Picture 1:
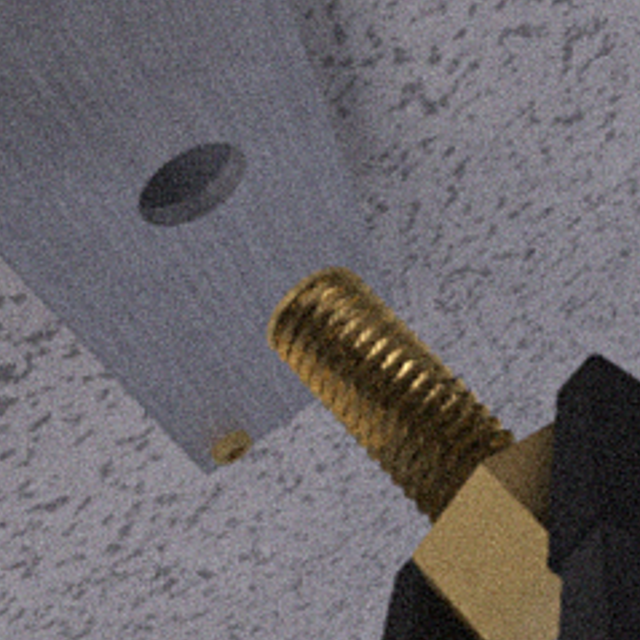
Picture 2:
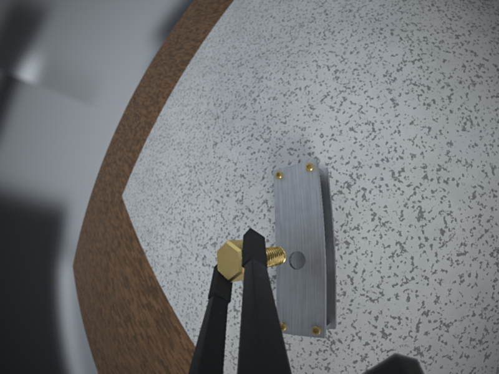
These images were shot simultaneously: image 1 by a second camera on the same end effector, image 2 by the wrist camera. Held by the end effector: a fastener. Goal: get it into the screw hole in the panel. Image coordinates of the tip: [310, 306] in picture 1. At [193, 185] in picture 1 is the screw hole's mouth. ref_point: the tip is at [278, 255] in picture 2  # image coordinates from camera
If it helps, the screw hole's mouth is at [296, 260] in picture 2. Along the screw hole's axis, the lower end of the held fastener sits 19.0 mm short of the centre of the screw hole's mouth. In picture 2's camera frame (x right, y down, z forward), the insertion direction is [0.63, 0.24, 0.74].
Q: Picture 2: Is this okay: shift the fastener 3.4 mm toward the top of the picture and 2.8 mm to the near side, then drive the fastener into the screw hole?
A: No. That move goes the wrong way. Swing the fastener's tail end 4° toward the top of the picture and 6° to the near side, pivoting on its tip. Shift the fastener 3.4 mm toward the bottom of the picture and 2.8 mm to the near side. Then slide it straight in.
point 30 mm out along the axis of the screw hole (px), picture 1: [336, 387]
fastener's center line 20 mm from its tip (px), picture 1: [428, 431]
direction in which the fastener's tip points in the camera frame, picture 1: [-0.69, -0.56, 0.46]
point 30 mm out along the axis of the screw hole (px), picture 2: [273, 261]
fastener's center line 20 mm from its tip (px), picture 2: [257, 258]
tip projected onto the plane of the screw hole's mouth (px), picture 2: [293, 255]
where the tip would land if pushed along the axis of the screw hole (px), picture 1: [223, 186]
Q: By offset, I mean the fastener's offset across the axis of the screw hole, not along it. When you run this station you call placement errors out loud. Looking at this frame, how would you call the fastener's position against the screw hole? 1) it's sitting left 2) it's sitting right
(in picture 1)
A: 2
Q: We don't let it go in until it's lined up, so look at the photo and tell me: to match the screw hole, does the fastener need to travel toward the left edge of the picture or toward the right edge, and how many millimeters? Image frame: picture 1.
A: Toward the left edge, 2.6 mm
